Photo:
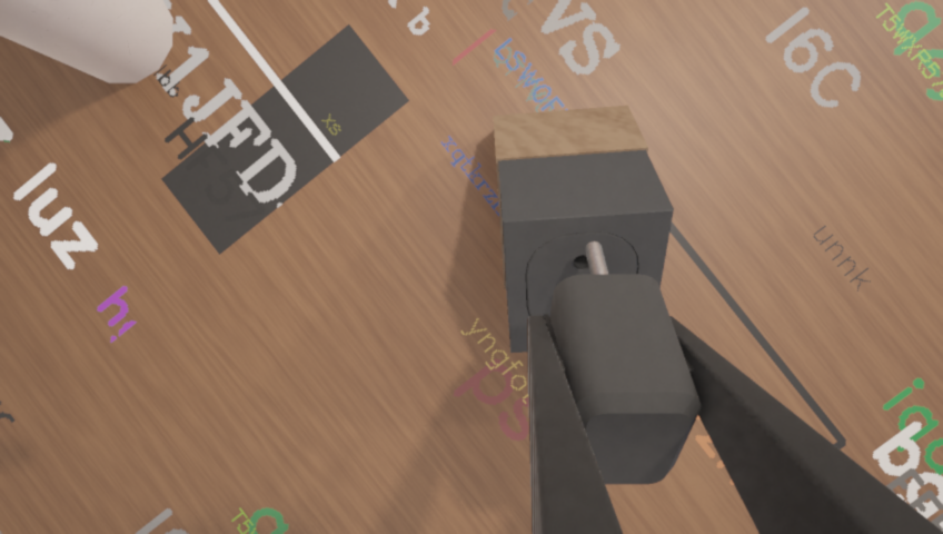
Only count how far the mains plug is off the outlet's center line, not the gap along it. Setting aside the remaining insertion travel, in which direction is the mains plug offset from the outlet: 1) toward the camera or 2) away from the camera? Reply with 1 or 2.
1
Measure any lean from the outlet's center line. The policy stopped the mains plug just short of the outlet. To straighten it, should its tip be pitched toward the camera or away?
Its tip should be pitched away from the camera.
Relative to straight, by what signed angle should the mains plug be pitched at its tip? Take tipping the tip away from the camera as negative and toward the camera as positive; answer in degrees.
-2.1°
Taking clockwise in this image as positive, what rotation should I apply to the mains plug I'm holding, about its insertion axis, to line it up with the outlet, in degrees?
-4.8°
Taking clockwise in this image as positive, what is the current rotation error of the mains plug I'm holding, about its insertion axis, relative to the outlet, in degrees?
+4.8°
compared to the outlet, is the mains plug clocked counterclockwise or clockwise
clockwise
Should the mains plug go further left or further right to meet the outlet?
left
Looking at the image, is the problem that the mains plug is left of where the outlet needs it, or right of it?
It's right of it.
